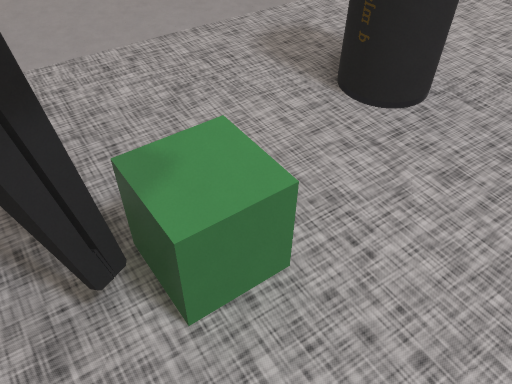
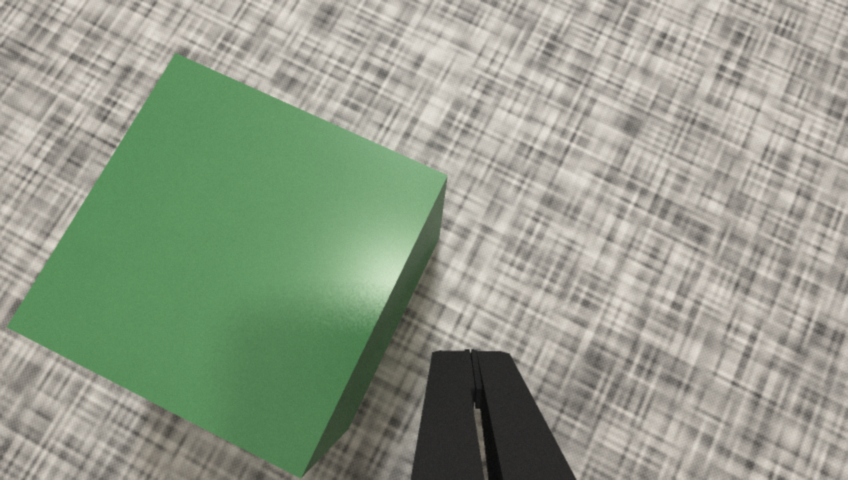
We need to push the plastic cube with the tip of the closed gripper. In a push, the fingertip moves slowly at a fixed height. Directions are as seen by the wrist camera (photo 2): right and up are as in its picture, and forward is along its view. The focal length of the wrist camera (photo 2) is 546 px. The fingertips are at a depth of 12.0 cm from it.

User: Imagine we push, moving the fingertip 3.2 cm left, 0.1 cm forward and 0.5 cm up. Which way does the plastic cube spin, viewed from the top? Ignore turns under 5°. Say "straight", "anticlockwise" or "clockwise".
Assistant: clockwise

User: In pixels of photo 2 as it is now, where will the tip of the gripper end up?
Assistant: (323, 333)
